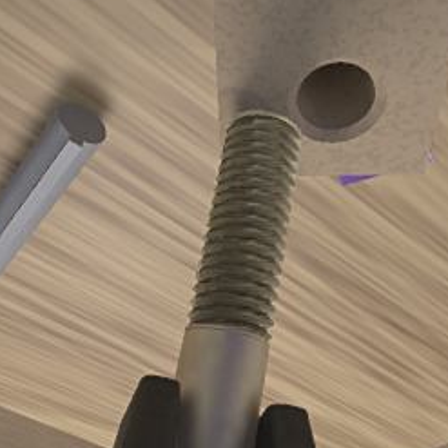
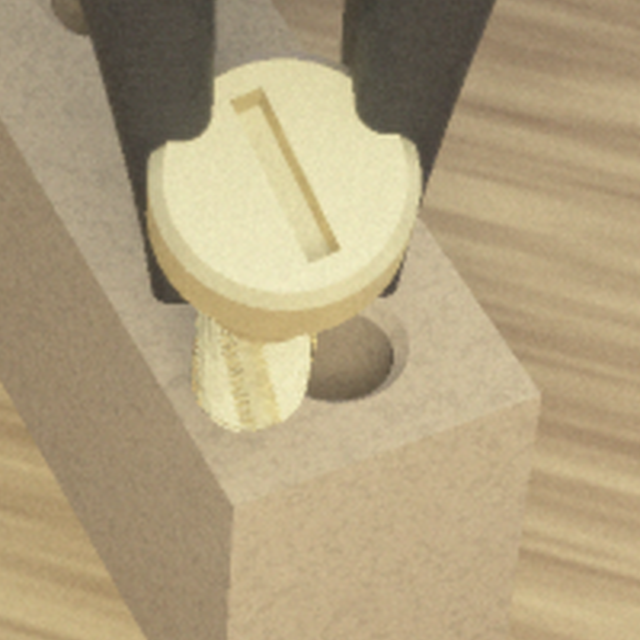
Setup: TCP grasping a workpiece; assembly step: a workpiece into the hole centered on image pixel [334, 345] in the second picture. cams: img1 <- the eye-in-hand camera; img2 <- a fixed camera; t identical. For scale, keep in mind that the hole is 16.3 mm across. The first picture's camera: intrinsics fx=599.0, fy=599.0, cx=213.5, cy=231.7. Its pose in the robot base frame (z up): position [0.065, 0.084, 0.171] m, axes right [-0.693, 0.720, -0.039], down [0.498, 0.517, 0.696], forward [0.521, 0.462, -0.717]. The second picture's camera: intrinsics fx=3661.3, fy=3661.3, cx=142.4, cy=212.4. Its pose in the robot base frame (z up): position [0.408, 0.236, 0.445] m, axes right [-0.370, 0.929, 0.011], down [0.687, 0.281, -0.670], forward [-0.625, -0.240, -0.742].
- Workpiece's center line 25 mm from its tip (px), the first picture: (244, 240)
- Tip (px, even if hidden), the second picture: (248, 376)
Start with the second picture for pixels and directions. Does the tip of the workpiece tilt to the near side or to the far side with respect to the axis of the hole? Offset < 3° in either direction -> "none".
Far side
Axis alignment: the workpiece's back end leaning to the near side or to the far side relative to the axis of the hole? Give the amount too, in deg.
25° to the near side
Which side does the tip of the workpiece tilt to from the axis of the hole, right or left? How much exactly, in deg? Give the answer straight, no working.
2° left
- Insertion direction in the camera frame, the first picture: [0.04, -0.70, 0.72]
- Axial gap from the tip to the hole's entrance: 4.5 mm
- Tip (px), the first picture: (264, 129)
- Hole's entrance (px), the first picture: (336, 102)
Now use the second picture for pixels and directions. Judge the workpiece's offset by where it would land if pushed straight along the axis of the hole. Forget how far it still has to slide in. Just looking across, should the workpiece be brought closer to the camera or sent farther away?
farther away
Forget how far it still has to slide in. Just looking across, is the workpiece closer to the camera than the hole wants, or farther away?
closer
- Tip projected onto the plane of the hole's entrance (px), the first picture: (264, 117)
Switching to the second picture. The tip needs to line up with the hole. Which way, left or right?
Right
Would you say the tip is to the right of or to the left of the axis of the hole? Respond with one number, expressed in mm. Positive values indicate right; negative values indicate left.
-11.4
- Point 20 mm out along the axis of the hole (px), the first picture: (348, 161)
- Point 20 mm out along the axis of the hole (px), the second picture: (342, 247)
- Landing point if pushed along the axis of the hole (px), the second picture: (247, 397)
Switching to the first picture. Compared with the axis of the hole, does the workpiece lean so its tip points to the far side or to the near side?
Near side
